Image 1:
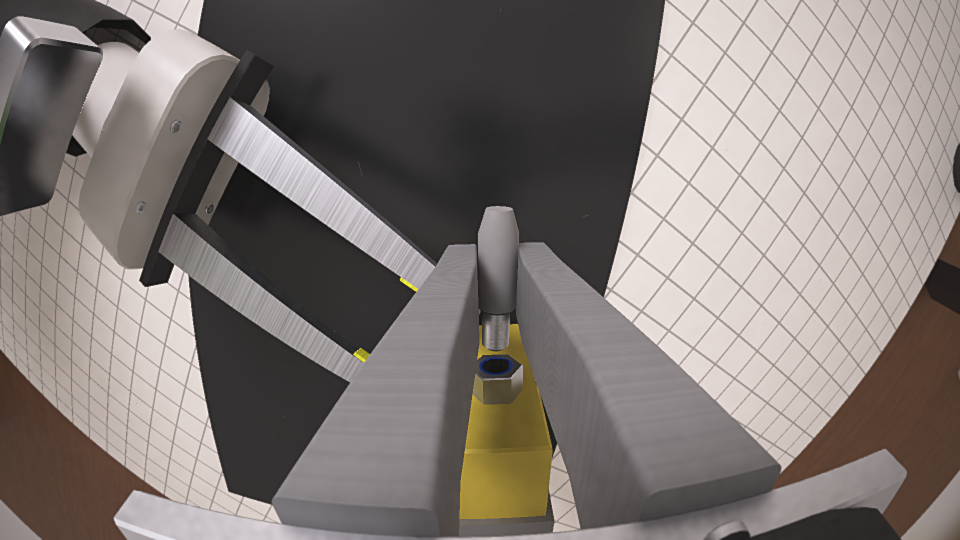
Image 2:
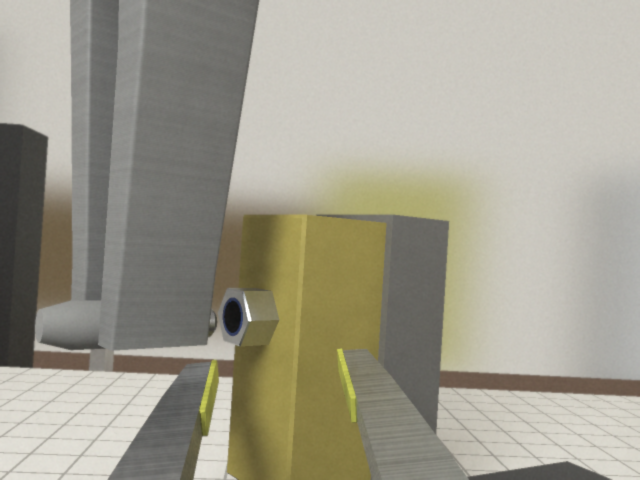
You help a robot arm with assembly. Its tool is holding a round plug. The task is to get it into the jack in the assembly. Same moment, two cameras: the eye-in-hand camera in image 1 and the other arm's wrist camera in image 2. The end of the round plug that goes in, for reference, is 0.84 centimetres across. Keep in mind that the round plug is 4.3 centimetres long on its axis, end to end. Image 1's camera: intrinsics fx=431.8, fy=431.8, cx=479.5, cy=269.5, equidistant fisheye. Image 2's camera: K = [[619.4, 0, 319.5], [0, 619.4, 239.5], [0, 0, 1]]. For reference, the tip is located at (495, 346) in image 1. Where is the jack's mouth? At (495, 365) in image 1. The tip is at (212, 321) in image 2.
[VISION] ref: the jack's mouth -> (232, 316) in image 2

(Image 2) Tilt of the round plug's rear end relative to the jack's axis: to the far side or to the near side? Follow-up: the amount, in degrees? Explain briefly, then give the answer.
Tip at (212, 321)
30 mm back along its center line: (98, 324)
If it were straight, that would be at (100, 325)
The difference has a component of 1.9 px to the far side
At about 1.51 px/mm, that's 1.9 / 1.51 = 1.3 mm
Its rear end leans asin(1.3 / 30) = 2° that way, so its tip points to the near side
=> far side, 2 deg
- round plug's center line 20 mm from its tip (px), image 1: (497, 287)
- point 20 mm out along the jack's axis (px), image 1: (495, 308)
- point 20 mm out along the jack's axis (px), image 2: (164, 318)
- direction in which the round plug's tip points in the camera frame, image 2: [0.80, 0.06, 0.60]
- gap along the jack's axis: 6.3 mm
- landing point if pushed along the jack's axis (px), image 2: (232, 321)
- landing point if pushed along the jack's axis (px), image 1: (495, 363)
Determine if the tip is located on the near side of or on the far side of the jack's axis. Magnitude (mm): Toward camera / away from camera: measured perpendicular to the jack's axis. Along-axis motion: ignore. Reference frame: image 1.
far side, 1.2 mm
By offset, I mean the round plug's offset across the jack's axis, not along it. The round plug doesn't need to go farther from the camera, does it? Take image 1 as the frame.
No, it doesn't.
